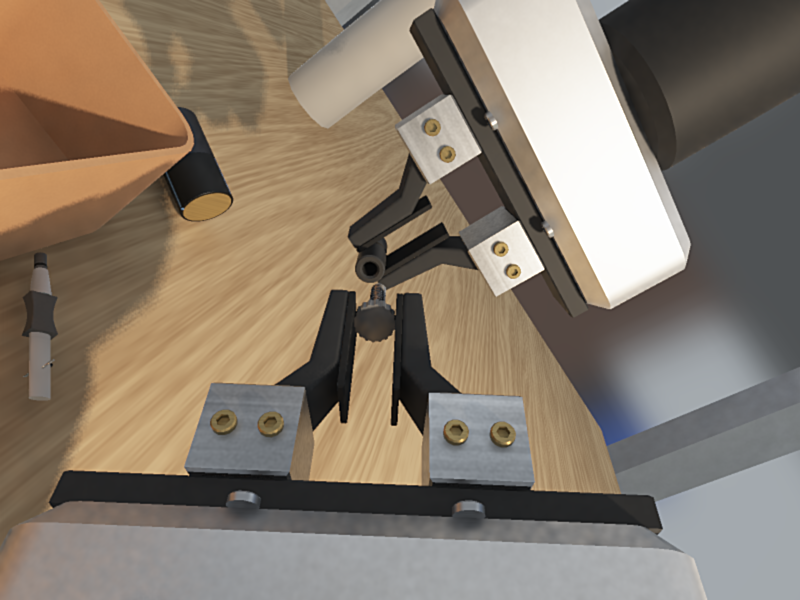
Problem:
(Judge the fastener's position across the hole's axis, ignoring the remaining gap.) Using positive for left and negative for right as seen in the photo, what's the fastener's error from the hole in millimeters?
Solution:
-3.3 mm
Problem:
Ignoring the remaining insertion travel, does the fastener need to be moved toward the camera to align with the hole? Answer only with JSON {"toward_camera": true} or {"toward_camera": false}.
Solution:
{"toward_camera": false}
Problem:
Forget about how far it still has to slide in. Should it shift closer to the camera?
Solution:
No
